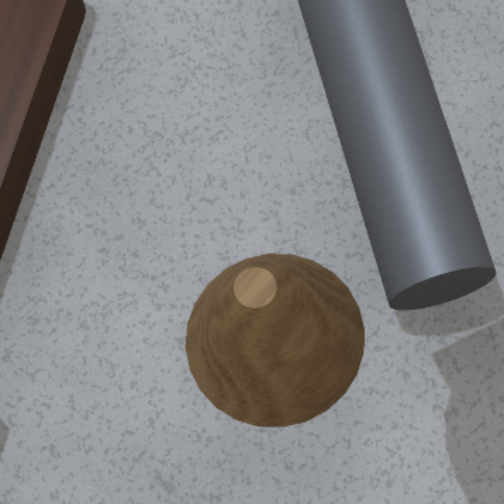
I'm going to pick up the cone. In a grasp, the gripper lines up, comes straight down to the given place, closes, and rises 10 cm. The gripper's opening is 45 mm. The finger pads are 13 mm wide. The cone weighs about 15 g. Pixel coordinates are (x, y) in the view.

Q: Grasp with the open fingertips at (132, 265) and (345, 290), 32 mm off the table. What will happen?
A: It's held firmly, and lifts cleanly.
